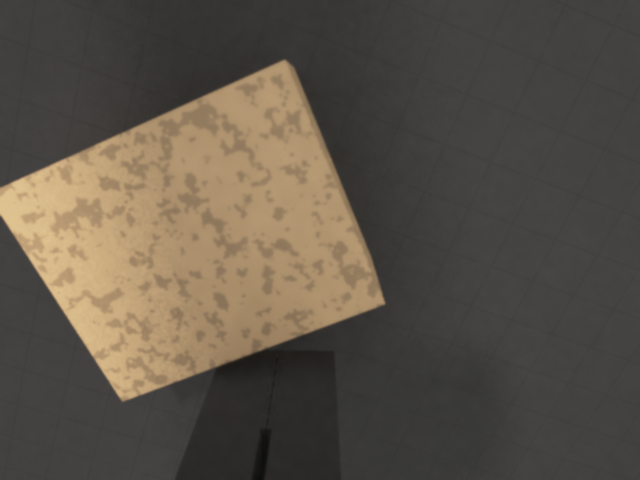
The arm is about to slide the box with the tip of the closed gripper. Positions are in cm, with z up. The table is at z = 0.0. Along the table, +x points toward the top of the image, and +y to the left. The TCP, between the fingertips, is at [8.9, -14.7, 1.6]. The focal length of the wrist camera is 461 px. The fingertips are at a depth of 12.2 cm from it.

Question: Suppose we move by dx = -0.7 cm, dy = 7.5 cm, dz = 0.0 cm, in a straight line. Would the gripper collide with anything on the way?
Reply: Yes.
